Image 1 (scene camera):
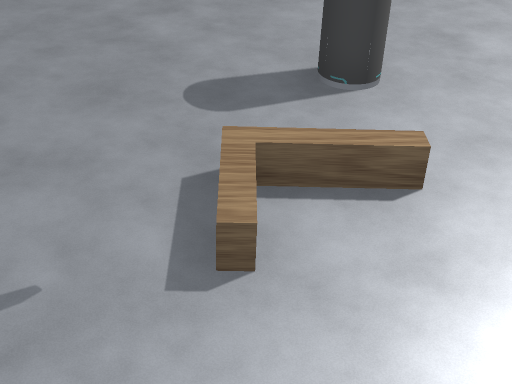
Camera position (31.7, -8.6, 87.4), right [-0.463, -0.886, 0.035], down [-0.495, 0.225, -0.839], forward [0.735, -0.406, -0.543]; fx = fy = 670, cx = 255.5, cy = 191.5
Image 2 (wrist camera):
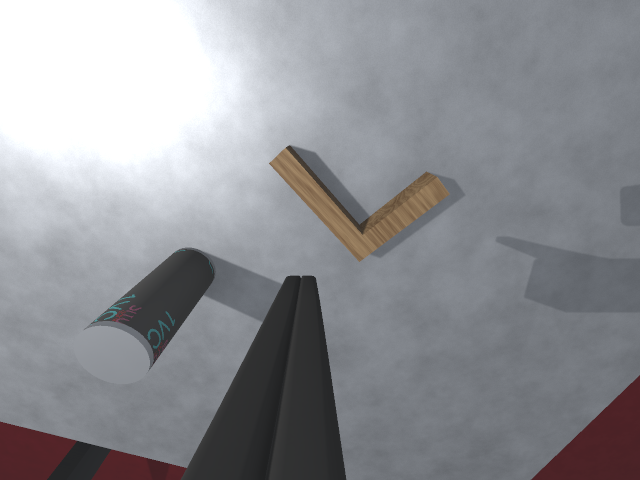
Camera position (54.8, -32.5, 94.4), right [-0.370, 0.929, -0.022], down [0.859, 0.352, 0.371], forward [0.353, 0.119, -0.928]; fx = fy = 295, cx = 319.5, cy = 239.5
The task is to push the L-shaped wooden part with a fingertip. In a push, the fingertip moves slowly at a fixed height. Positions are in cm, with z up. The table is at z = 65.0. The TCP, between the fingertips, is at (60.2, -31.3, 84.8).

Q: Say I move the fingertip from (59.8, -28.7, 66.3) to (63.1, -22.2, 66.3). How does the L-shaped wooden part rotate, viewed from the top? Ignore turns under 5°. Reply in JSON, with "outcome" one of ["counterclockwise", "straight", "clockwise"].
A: {"outcome": "straight"}
